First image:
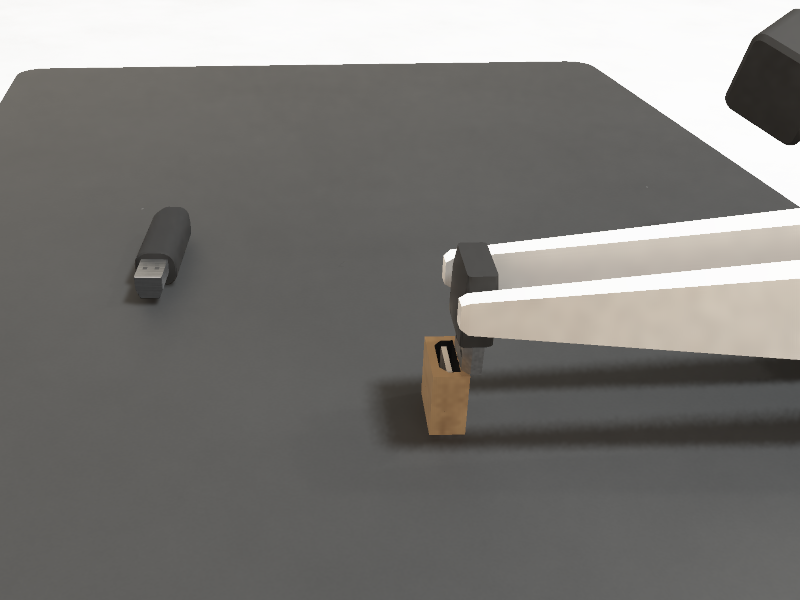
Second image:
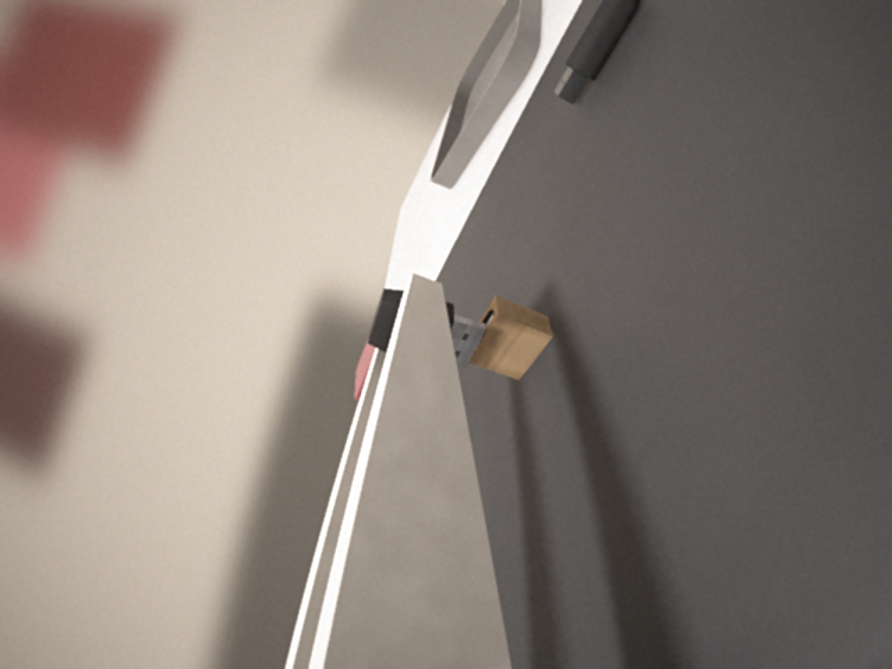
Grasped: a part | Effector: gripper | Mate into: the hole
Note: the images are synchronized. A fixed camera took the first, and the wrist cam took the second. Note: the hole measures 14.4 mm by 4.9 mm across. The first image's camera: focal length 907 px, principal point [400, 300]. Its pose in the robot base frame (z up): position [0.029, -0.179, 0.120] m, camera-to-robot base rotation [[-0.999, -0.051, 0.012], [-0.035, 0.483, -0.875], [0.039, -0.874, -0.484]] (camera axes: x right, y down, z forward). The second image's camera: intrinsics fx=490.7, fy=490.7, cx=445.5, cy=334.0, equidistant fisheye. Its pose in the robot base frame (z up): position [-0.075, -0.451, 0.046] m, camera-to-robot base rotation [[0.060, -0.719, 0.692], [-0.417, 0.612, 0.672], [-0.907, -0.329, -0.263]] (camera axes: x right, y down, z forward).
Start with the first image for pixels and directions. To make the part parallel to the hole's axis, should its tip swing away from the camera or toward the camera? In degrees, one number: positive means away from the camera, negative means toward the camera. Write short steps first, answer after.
If it were straight, the part would be seen about 58° from end-on
It's seen about 53° from end-on
Its rear end leans 58 - 53 = 5° toward the camera, so its tip points away from the camera
So: -5
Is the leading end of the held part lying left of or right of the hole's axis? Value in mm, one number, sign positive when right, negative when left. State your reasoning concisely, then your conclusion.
Tip at [466, 357], hole at [446, 355]
Gap along the axis ≈ 0.8 mm
Pushed straight in, it lands at [466, 360]
Its miss has a component of 20.1 px right
Scale that way ≈ 4.13 px/mm
Offset = 20.1 / 4.13 = 4.9 mm
So: 4.9
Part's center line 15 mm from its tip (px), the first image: [472, 306]
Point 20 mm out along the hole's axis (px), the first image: [452, 283]
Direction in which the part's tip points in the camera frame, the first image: [-0.05, 0.83, 0.56]
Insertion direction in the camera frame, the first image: [-0.04, 0.87, 0.48]
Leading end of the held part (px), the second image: [475, 344]
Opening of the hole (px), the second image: [481, 329]
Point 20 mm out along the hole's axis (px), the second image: [413, 303]
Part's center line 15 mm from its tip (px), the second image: [422, 329]
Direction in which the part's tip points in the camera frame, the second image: [0.94, 0.26, 0.21]
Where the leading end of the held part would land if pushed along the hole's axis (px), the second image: [478, 345]
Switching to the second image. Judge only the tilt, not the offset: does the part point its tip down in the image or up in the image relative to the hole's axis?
Up
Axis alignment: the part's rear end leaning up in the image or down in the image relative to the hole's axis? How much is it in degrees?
4° down
